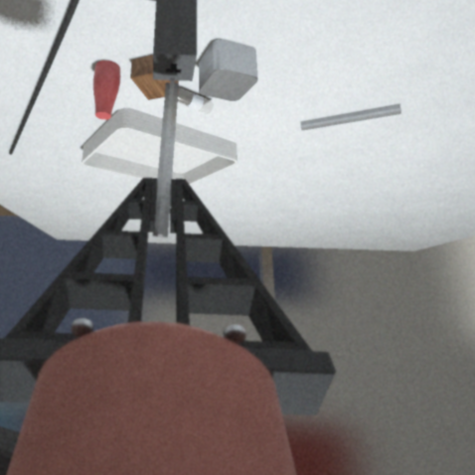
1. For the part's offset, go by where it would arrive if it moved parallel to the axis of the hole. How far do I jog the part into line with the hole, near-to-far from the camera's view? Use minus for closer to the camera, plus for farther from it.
-3 mm
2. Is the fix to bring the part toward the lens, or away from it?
Toward the lens, 3 mm.
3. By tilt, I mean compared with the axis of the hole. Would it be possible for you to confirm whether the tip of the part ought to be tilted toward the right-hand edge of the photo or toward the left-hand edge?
It ought to be tilted toward the left-hand edge.
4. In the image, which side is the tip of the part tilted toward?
Right
